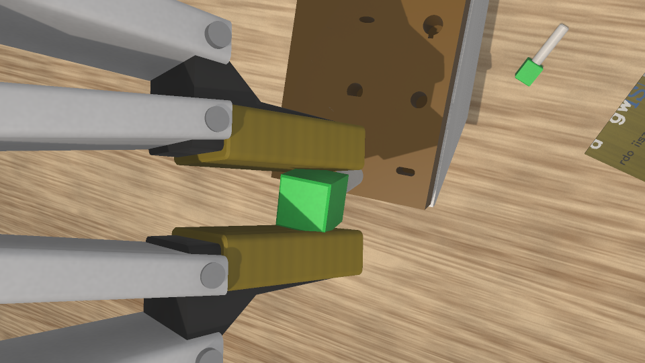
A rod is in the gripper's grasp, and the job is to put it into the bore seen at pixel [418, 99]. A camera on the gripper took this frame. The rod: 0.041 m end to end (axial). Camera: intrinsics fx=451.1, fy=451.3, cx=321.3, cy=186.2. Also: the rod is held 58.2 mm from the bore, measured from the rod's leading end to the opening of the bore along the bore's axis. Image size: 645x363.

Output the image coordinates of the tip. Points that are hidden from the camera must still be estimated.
(353, 175)
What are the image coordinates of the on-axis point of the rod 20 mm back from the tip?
(332, 187)
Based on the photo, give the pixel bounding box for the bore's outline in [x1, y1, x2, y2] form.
[410, 91, 427, 108]
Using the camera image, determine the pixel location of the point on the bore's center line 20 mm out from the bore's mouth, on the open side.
(411, 94)
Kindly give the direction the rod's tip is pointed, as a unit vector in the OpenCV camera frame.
[0.34, -0.19, 0.92]
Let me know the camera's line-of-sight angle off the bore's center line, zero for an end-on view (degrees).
10
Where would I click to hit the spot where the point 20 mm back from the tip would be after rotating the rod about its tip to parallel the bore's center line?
(332, 179)
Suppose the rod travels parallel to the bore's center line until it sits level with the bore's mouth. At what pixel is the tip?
(391, 167)
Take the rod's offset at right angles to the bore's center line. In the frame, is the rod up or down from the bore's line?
It's down from the line in the frame.
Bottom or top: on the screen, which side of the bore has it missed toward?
bottom
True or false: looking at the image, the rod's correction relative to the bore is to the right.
True
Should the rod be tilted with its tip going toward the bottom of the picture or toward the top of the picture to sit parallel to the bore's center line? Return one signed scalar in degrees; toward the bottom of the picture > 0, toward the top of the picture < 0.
6
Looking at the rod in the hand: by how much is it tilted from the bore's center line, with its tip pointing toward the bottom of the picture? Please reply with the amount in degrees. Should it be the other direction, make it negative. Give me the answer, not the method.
-6
